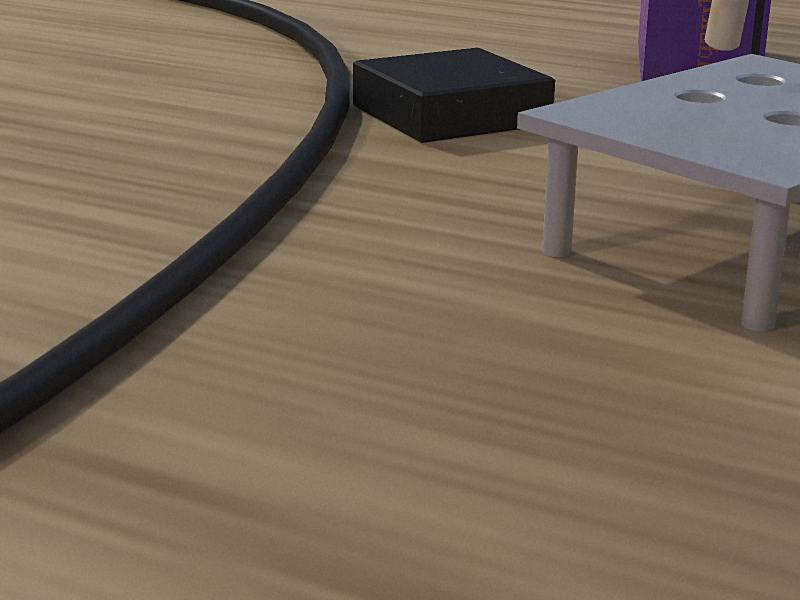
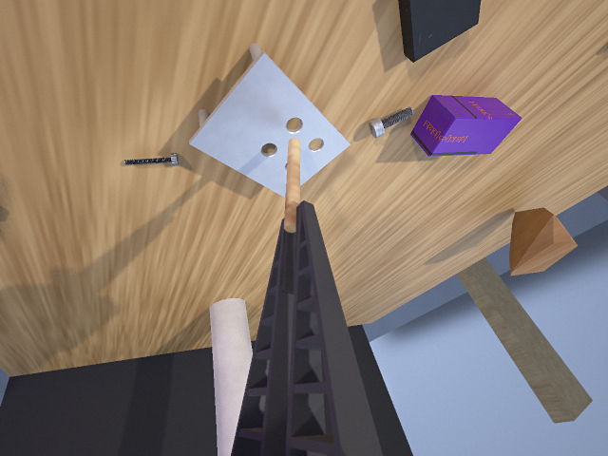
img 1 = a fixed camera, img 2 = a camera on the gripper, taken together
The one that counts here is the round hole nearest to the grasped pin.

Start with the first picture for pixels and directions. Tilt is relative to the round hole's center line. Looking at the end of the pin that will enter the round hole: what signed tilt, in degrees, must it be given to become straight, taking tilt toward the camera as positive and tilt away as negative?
14.8°
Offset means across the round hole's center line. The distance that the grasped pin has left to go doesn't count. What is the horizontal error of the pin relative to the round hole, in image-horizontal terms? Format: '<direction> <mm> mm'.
right 2.7 mm
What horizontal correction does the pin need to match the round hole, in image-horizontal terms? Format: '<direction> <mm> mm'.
left 2.7 mm
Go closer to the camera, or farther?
Farther.
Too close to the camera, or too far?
Too close.
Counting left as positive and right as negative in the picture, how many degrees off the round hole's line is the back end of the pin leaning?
-4.9°
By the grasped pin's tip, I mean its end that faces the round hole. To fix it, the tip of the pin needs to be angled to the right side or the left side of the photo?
It needs to be angled to the right side.
